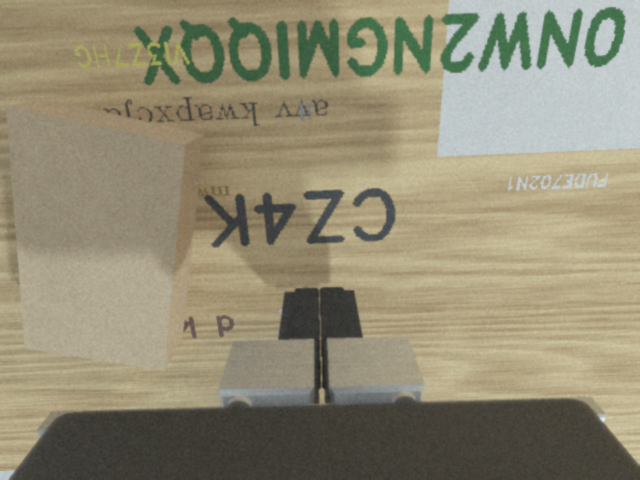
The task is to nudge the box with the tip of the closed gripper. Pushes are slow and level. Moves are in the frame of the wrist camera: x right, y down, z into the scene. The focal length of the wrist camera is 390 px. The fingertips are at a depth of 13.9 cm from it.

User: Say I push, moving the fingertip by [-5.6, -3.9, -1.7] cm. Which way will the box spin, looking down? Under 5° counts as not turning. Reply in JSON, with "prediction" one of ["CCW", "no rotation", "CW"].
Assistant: {"prediction": "CCW"}
